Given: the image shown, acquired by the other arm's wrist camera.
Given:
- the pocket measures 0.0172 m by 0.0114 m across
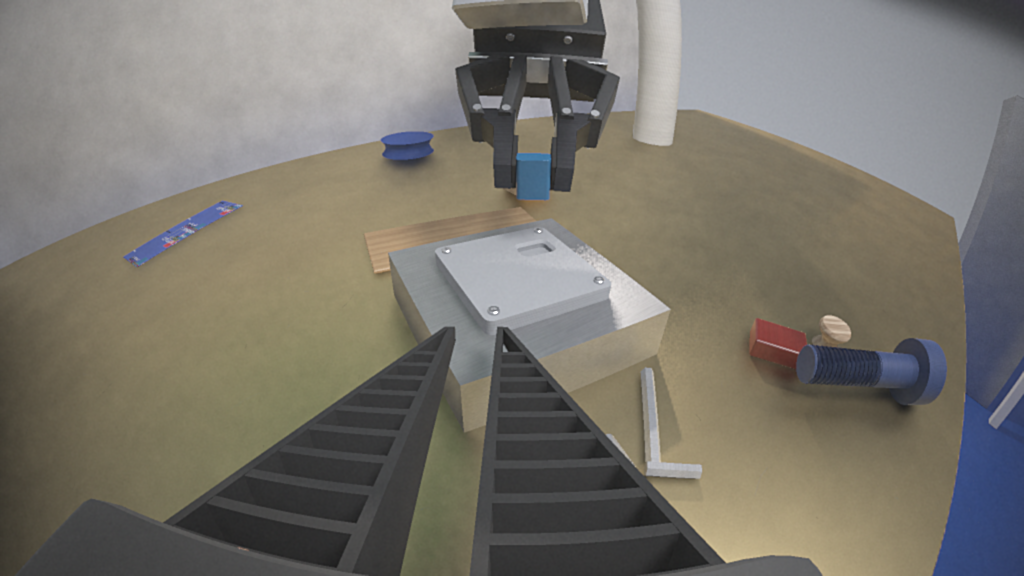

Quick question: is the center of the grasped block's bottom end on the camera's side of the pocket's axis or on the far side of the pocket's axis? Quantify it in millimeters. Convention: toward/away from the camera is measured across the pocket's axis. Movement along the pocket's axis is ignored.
far side, 4.3 mm
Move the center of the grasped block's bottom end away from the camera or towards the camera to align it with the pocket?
towards
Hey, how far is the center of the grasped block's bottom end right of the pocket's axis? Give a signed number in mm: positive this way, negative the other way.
-2.7
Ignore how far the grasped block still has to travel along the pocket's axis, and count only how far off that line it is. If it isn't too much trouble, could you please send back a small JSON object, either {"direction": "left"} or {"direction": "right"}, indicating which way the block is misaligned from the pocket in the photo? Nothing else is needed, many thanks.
{"direction": "left"}
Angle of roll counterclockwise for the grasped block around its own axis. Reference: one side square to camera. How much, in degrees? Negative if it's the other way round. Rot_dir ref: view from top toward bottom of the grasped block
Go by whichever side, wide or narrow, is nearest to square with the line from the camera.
0
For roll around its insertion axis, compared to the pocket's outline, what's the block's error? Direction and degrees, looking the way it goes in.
Clockwise 31°
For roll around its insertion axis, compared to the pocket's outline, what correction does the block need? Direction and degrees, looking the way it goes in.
Counterclockwise 31°
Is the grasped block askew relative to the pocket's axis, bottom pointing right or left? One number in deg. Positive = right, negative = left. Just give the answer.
2
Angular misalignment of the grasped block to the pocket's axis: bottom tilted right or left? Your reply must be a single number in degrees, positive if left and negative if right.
-2
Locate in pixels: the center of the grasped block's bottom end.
[532, 195]
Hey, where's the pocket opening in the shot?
[535, 247]
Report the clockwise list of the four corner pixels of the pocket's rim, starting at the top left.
[515, 246], [543, 239], [554, 249], [526, 255]
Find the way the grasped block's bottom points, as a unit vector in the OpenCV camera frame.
[0.01, 0.79, 0.61]
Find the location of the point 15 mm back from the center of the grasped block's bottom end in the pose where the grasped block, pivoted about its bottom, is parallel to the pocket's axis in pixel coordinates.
[534, 167]
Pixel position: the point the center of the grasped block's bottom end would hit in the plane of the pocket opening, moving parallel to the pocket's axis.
[530, 243]
